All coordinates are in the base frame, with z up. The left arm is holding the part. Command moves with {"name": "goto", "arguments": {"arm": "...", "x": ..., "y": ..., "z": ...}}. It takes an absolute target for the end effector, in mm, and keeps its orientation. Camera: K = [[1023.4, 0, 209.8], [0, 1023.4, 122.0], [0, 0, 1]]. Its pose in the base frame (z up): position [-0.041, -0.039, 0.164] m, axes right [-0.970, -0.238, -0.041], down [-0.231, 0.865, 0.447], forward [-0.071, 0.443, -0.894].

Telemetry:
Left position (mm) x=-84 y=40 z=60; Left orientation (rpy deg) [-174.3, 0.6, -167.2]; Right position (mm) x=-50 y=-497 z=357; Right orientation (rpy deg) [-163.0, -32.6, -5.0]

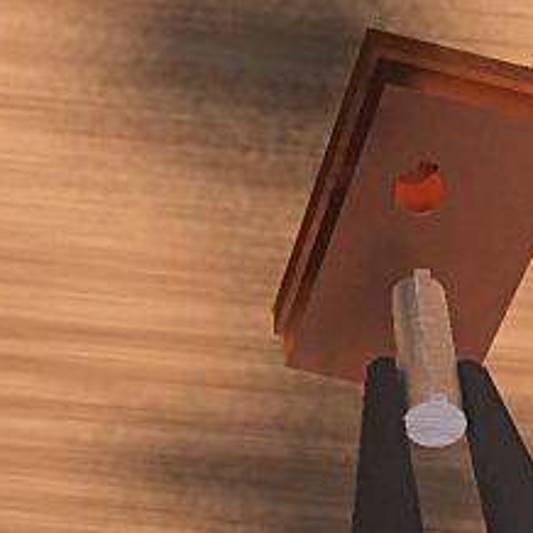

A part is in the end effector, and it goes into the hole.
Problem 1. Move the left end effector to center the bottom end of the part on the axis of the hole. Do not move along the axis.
{"name": "goto", "arguments": {"arm": "left", "x": -88, "y": 38, "z": 60}}

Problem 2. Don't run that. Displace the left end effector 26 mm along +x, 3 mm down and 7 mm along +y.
{"name": "goto", "arguments": {"arm": "left", "x": -58, "y": 47, "z": 57}}
